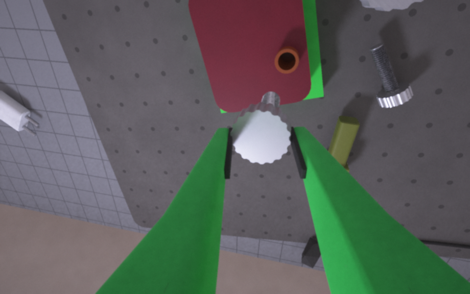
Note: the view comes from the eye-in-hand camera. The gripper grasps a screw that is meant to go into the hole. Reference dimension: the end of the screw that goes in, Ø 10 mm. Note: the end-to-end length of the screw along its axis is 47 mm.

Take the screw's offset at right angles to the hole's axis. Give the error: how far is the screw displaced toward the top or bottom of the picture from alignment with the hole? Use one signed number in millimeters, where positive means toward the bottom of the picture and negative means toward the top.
+13 mm
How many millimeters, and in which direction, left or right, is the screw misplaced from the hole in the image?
5 mm, left
